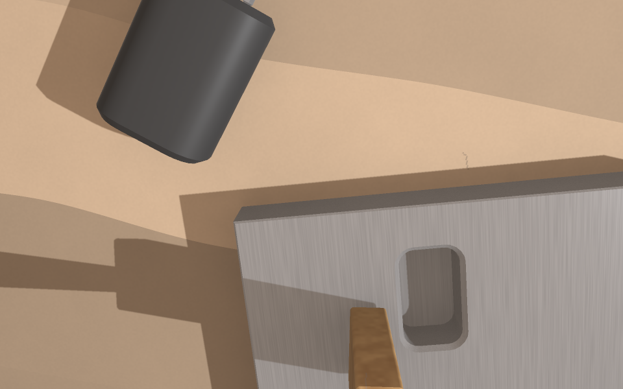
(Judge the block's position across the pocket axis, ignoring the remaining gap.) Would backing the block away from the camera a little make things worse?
Yes
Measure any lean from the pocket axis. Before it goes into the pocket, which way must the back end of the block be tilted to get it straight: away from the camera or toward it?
The back end must be tilted 2° away from the camera.
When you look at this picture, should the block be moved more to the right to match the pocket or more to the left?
right
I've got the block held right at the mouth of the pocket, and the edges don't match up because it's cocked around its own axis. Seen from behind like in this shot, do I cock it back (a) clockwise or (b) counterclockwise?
b
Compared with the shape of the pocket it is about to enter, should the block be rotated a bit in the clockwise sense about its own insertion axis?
No
